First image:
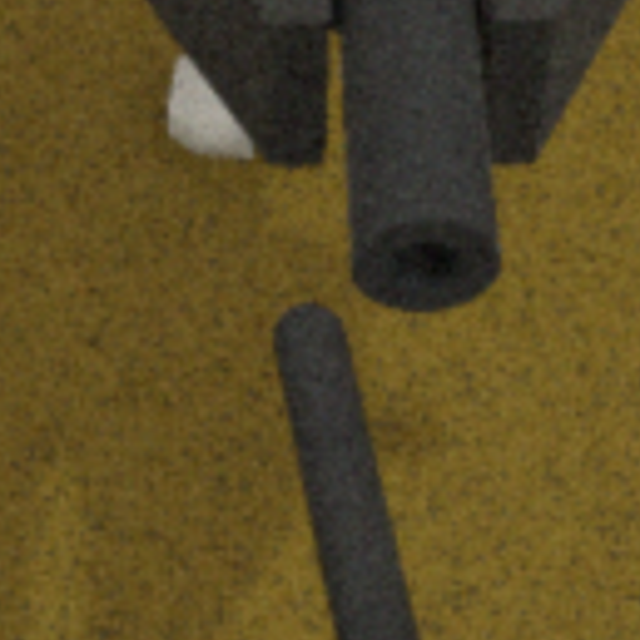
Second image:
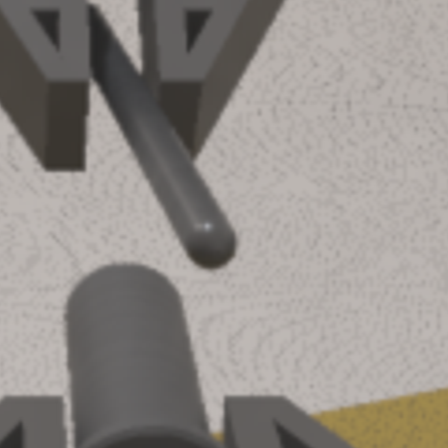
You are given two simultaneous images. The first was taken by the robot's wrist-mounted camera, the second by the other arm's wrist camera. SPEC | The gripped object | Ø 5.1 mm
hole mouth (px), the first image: (426, 267)
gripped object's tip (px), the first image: (302, 311)
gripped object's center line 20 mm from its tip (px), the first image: (359, 558)
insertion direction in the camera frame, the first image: [0.00, -0.77, 0.64]
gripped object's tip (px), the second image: (217, 255)
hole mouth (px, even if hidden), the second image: (124, 316)
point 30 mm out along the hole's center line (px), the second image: (104, 177)
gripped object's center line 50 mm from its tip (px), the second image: (105, 57)
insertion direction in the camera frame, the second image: [0.00, 0.33, -0.94]
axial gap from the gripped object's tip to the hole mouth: 0.6 cm
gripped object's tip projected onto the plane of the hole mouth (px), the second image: (226, 286)
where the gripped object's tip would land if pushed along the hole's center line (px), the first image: (300, 242)
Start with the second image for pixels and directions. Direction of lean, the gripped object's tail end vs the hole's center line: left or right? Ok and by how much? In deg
left, 8 degrees
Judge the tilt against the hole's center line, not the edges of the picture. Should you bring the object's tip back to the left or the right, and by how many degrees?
The left, 8°
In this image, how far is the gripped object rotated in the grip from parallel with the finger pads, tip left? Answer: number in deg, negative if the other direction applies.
-9
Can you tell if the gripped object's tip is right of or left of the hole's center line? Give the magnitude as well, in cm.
right, 0.9 cm
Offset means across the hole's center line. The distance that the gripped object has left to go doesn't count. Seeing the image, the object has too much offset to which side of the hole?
The right
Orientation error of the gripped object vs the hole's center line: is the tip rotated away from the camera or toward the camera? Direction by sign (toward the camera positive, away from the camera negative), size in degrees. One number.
-3
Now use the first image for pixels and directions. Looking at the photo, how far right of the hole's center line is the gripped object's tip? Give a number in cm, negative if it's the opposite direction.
-0.9
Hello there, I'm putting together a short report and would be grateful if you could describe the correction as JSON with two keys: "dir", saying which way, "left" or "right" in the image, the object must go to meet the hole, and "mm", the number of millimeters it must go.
{"dir": "right", "mm": 9}
